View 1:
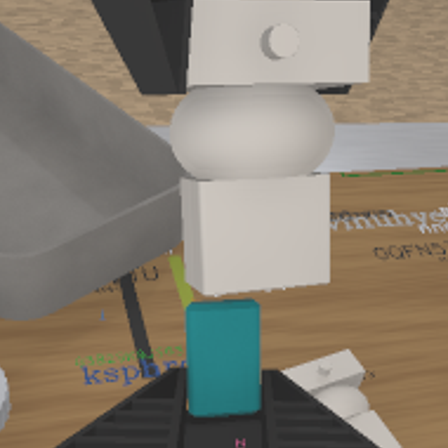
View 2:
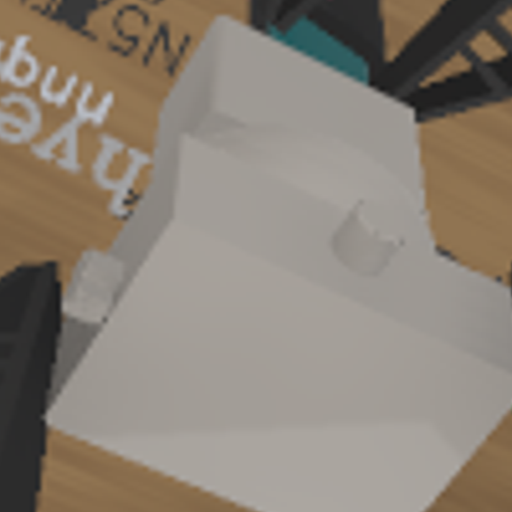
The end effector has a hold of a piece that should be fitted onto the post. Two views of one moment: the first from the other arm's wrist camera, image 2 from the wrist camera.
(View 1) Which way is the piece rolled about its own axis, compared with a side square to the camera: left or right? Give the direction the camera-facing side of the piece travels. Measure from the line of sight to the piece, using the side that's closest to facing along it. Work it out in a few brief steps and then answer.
Across its leading end, its midline runs from (193,289) to (316,276)
Square to the camera, that would run from (191,284) to (322,280)
So it's rolled about 19° right
So: right
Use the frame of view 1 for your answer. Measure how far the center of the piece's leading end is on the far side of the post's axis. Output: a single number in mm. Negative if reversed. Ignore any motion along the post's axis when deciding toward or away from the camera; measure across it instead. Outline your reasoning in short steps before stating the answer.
View 1: leading end at (256,282), post at (222,301)
View 2: leading end at (287,111), post at (322,136)
Let g be the gap along the axis, d the offset away from view 1's camera, and s the offset to the right in view 1
s ≈ 6.7 mm
In view 1 it looks 3.5 mm out along the axis: 0.97 g + 0.25 d - 0.01 s = 3.5
In view 2 it looks -3.7 mm across the axis (right is positive): -0.77 d - 0.64 s = -3.7
Solving: g = 3.9 mm, d = -0.8 mm
So: -0.8
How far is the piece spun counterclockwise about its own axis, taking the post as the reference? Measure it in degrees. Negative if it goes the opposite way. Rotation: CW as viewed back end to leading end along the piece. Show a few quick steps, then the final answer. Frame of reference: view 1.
Across its leading end, its midline runs from (193,289) to (316,276)
Matched to the post, that would run from (192,287) to (319,278)
So it's rolled about 9° counterclockwise
So: 9
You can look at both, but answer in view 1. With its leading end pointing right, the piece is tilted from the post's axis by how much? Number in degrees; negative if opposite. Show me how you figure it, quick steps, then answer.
Leading end at (256,282)
30 mm back along its center line: (252,123)
If it were straight, that would be at (255,123)
The difference has a component of 3.2 px left
At about 5.43 px/mm, that's 3.2 / 5.43 = 0.6 mm
Its back end leans asin(0.6 / 30) = 1° that way, so its leading end points right
So: 1
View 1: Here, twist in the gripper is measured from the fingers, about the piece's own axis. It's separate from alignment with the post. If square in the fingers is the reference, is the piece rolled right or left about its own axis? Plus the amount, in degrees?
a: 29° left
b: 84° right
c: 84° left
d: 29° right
a
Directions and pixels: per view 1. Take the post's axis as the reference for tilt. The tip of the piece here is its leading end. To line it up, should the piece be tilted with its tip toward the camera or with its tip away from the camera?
Tilt it 2° with its tip away from the camera.
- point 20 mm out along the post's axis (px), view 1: (220,199)
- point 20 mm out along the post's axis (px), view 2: (325,230)
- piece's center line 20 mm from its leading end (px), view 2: (286,211)
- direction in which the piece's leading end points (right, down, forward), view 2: [0.00, -0.54, 0.84]
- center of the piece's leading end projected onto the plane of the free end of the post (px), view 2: (287,94)
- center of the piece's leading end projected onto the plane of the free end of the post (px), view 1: (256,301)
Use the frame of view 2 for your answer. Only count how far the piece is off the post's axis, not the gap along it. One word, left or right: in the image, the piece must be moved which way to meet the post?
right
